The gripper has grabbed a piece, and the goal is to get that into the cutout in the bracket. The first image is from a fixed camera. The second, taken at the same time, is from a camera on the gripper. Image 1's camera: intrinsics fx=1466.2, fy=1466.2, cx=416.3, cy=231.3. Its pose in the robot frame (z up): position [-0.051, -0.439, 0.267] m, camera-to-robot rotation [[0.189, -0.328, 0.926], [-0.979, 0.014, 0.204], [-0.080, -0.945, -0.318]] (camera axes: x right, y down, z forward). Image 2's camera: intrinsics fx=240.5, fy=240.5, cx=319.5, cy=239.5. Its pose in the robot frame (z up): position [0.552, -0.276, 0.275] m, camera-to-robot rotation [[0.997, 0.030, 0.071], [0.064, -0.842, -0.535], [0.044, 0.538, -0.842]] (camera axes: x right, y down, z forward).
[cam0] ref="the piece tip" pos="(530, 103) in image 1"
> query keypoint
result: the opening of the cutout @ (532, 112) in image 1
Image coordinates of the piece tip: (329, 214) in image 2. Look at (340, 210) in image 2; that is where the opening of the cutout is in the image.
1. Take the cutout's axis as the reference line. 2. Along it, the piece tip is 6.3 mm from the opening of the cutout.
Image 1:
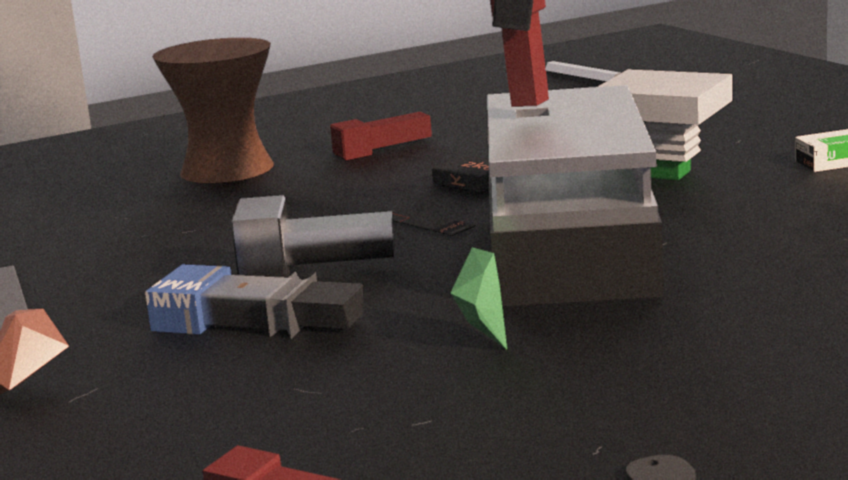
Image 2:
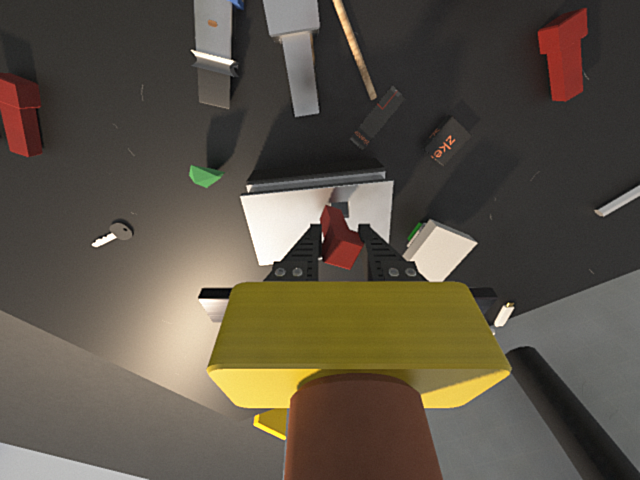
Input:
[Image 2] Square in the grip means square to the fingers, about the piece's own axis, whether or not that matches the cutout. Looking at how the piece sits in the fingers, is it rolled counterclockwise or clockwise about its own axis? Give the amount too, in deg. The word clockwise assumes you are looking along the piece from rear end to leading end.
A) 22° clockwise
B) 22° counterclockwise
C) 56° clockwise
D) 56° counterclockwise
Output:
A

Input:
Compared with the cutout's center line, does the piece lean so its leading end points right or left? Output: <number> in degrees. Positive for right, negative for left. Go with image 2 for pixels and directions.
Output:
-4

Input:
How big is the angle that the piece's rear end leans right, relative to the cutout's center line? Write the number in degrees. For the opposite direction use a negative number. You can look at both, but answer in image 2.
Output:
4

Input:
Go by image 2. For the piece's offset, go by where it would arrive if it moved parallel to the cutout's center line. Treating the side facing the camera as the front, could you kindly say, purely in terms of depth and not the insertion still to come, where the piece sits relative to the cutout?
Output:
In front of it

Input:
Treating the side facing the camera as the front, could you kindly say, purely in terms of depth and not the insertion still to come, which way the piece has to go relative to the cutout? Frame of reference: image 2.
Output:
Toward the back

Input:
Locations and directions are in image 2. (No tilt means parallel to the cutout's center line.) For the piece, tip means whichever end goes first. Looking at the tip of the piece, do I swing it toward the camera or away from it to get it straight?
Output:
Toward

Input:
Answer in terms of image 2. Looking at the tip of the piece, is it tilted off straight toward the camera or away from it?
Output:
Away

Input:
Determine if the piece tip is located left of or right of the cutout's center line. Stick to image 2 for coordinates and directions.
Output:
Left

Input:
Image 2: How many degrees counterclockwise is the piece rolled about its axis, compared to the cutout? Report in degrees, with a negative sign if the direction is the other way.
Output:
-27

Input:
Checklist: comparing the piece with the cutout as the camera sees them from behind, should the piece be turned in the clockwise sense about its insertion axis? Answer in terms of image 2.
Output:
No
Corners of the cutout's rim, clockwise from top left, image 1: (516, 109), (547, 107), (549, 115), (517, 117)
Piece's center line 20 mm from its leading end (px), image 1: (524, 58)
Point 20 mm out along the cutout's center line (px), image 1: (530, 68)
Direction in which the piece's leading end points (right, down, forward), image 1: [0.14, 0.95, 0.26]
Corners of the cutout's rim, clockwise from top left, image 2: (330, 203), (349, 201), (349, 217), (331, 219)
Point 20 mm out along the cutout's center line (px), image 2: (343, 222)
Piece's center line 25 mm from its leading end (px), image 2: (334, 228)
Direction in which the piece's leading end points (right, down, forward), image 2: [-0.09, -0.48, 0.87]
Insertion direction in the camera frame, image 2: [-0.04, -0.54, 0.84]
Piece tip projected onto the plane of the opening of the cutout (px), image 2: (329, 210)
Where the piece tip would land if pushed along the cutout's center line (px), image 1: (531, 117)

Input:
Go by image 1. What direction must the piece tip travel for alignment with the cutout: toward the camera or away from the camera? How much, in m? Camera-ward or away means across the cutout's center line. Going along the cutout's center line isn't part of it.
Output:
0.0087 m away

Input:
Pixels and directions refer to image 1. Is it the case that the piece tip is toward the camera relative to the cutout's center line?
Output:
Yes
